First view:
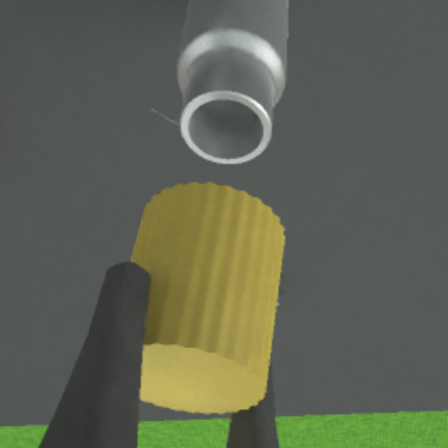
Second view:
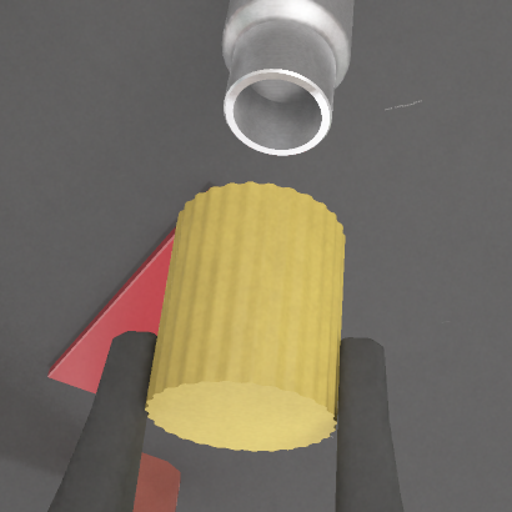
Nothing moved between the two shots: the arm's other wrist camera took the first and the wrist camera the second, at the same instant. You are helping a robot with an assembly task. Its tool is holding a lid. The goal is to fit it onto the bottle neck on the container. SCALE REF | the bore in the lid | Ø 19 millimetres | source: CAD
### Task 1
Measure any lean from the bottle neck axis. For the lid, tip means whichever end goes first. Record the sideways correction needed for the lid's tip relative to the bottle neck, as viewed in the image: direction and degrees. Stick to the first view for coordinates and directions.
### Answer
Left, 4°
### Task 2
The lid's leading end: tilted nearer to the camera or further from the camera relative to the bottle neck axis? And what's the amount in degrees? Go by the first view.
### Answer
Nearer, 4 deg
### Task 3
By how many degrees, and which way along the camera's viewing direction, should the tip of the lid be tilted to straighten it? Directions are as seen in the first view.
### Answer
4° away from the camera
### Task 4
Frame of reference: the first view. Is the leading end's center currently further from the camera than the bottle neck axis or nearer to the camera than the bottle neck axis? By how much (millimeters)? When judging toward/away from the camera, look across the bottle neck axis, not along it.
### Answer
0 mm
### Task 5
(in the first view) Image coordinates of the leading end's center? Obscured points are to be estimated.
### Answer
(214, 230)
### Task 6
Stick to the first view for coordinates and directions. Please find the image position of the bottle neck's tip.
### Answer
(225, 130)
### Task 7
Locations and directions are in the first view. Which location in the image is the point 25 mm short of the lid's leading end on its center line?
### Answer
(188, 361)
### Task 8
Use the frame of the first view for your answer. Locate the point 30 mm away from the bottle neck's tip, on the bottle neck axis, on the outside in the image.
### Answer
(213, 250)
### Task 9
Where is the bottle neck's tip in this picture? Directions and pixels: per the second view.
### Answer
(277, 116)
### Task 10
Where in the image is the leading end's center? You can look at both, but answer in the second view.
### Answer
(261, 235)
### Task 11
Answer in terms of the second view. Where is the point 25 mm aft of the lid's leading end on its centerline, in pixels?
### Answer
(244, 394)
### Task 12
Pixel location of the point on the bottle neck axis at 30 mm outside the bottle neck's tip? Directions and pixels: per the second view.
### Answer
(258, 259)
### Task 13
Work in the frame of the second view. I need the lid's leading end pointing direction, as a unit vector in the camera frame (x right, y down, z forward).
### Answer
[0.05, -0.88, 0.47]
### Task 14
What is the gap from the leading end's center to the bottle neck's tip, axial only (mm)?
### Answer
25 mm
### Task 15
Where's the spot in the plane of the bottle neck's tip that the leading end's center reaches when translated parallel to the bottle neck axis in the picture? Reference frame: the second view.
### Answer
(277, 117)
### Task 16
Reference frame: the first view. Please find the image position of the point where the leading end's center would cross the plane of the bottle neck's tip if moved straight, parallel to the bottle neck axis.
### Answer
(224, 131)
